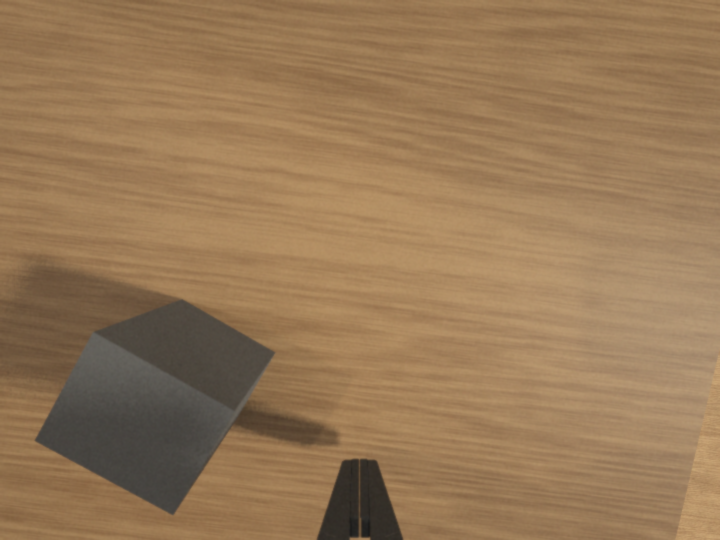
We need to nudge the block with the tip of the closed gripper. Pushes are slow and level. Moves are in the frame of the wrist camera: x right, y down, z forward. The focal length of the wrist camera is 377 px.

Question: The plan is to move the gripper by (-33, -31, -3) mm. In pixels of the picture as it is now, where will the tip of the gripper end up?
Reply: (249, 369)

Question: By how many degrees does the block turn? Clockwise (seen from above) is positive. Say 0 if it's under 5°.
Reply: -20
